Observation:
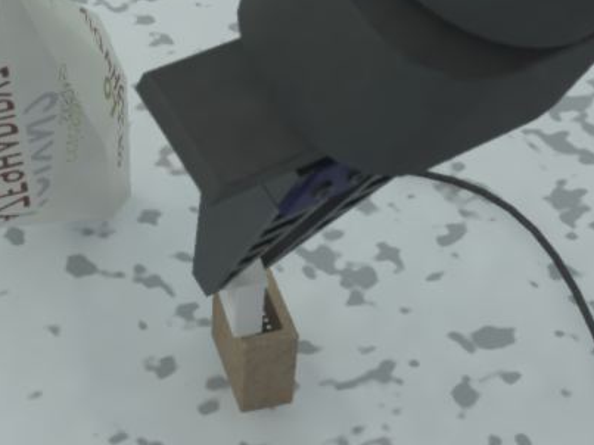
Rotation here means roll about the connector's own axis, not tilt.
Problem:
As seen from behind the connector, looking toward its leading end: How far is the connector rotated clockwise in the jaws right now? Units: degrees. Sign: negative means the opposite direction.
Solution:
21.3
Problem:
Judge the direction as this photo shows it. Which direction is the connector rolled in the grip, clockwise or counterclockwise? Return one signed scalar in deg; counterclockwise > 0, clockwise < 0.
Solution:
-21.3
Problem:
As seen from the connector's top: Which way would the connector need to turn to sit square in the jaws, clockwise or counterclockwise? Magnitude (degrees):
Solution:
counterclockwise, 21.3°
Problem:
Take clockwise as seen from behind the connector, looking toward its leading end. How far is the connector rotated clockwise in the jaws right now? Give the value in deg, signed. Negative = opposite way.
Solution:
21.3
